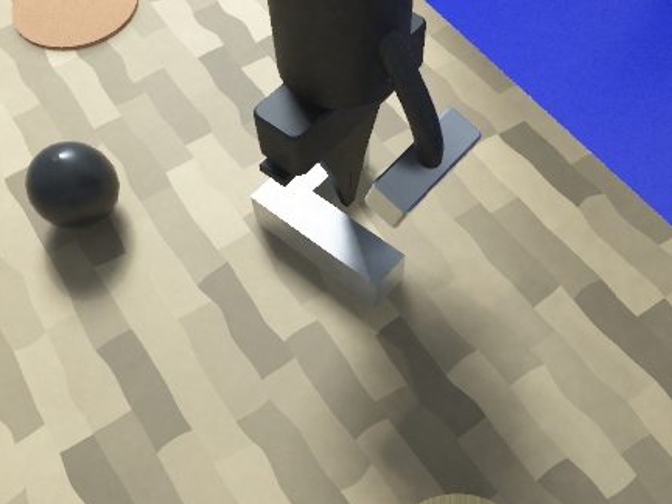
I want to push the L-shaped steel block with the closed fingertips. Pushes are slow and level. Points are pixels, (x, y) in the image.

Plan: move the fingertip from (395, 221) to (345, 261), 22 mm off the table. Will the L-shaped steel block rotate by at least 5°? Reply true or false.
true
